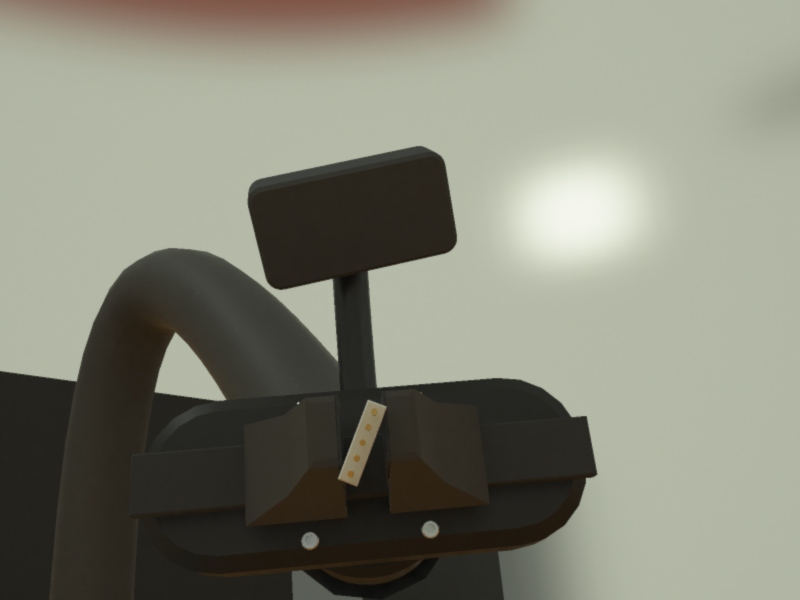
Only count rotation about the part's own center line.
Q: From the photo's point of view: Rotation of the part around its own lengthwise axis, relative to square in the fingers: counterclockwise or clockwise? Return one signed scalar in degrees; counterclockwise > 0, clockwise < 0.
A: -25
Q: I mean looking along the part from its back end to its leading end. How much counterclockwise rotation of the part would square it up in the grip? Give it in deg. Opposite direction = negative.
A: -25
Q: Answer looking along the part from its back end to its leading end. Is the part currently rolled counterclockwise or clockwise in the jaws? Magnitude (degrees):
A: 25° counterclockwise
